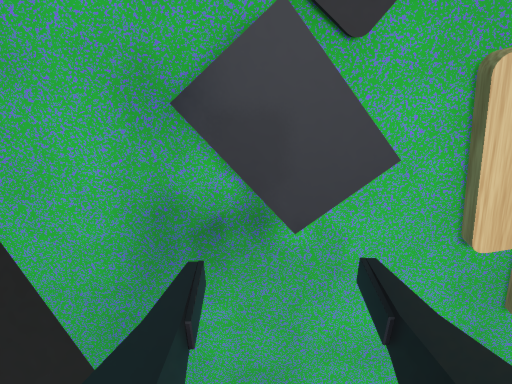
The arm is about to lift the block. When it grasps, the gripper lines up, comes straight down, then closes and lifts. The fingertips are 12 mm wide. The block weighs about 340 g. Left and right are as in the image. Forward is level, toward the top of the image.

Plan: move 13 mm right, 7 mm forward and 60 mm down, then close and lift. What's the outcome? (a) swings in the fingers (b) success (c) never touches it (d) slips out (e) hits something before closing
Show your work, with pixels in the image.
Open fingertips: [241, 189] and [350, 187]
Their height above the table: 51 mm
Way in: clear.
The fingers overlap it by 28 mm from their tips.
They meet a corner or a slope.
That's too steep for friction to hold.
Answer: d

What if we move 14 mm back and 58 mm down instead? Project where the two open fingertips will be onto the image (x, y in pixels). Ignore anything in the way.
[219, 225] and [325, 223]

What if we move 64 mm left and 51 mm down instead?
[96, 209] and [210, 207]

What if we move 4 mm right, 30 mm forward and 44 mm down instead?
[220, 160] and [347, 158]

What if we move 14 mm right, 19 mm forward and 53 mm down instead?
[243, 173] and [360, 171]
